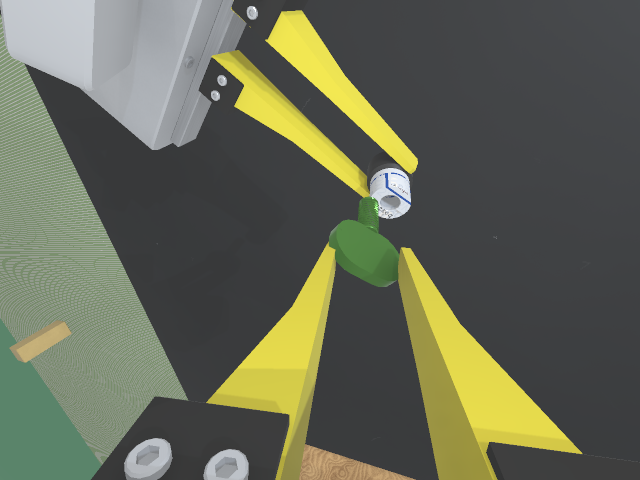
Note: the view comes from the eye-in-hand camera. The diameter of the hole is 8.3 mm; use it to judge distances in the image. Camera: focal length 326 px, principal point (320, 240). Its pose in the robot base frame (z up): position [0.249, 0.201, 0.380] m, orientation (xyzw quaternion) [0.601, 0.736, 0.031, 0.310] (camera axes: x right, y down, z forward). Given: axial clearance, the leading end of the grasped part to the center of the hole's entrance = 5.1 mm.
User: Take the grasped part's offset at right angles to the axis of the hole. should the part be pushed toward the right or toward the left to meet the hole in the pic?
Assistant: toward the right
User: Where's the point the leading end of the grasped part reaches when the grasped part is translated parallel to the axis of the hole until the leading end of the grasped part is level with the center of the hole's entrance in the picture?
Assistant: (369, 195)
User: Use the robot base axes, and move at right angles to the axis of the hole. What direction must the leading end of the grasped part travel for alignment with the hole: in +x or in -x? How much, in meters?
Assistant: 0.0023 m +x
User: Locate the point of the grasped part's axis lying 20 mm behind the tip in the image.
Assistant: (367, 239)
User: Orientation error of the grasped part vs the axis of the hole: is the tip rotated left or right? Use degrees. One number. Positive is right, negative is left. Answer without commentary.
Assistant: 0
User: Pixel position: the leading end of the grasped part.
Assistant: (368, 203)
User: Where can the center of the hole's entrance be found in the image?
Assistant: (390, 203)
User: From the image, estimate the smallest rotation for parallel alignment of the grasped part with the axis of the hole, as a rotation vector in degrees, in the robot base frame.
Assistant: [0, 0, 0]
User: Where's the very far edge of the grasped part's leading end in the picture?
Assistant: (368, 211)
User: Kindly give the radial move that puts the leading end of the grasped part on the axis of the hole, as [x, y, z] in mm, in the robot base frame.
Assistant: [2.3, 8.4, -3.5]
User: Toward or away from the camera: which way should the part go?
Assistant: Away from the camera
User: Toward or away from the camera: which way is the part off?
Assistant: Toward the camera
